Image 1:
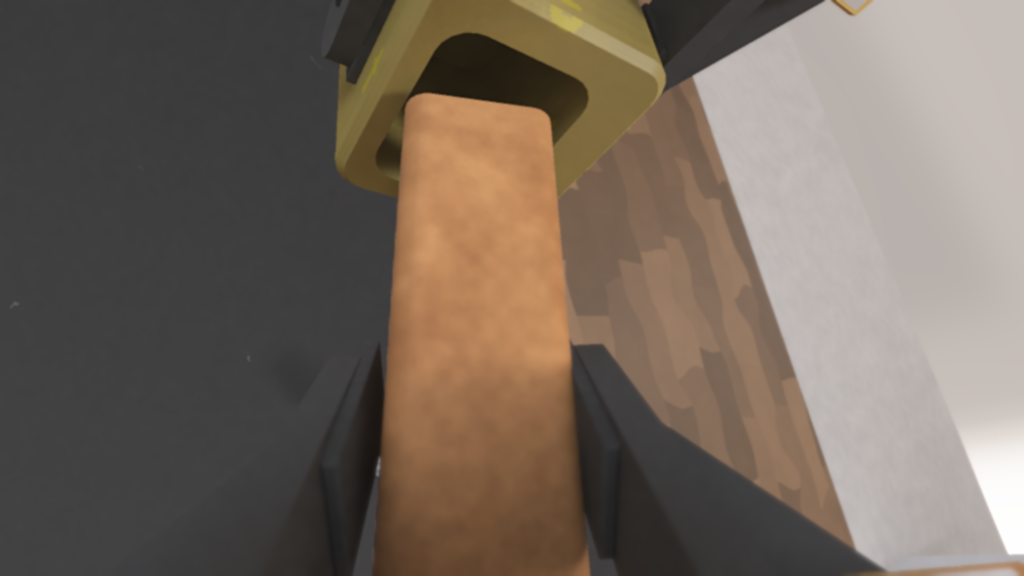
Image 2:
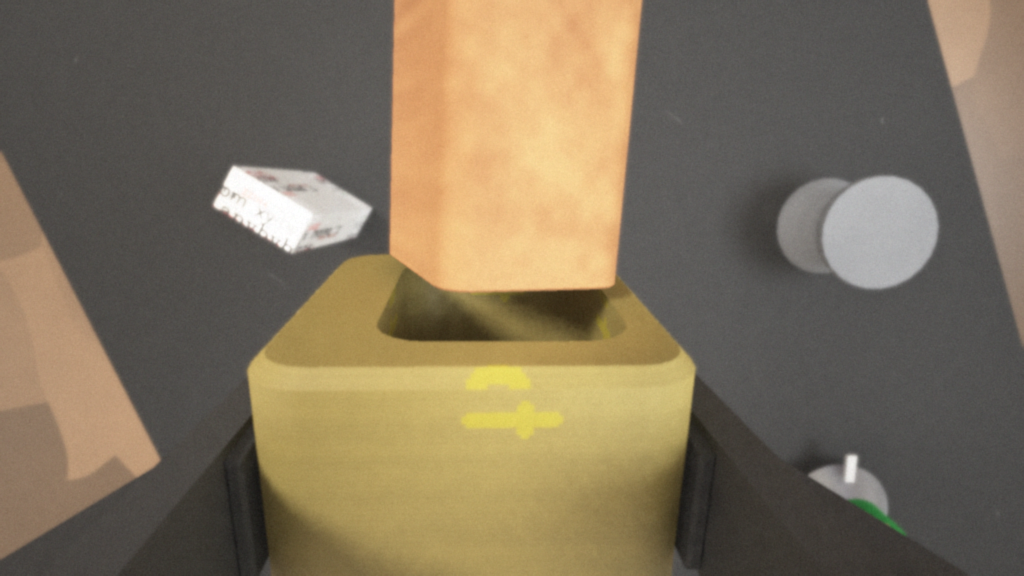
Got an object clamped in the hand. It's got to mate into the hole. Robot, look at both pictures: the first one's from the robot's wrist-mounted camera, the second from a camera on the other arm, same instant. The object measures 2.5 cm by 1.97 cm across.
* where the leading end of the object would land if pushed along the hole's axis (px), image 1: [467, 153]
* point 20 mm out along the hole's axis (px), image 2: [502, 100]
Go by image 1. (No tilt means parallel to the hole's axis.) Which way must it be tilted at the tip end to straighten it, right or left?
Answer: left
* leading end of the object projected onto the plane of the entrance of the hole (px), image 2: [492, 282]
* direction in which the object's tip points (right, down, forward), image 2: [-0.06, 0.98, 0.20]
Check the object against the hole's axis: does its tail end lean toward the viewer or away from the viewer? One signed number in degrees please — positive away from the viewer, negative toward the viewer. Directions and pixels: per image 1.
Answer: +2
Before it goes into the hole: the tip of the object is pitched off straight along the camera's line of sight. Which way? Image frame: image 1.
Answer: Toward the lens
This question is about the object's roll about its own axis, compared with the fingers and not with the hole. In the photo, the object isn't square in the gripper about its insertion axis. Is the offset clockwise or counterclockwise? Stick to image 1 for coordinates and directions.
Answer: Clockwise
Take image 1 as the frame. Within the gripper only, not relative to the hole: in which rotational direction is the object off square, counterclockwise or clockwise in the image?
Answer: Clockwise
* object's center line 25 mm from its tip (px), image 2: [505, 38]
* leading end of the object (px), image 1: [468, 161]
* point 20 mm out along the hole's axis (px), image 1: [492, 246]
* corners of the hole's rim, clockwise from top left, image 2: [407, 261], [582, 262], [638, 341], [367, 341]
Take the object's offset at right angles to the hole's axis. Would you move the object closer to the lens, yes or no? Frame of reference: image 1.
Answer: Yes
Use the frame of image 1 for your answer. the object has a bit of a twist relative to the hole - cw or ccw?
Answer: ccw
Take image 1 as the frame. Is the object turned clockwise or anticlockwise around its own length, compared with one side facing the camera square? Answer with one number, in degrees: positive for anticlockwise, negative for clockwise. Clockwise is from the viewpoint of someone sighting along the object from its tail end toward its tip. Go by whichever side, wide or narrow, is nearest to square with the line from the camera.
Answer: -9
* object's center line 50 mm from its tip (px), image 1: [468, 522]
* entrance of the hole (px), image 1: [478, 132]
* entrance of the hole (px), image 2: [499, 293]
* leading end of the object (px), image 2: [492, 268]
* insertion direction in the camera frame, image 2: [-0.02, 0.96, 0.28]
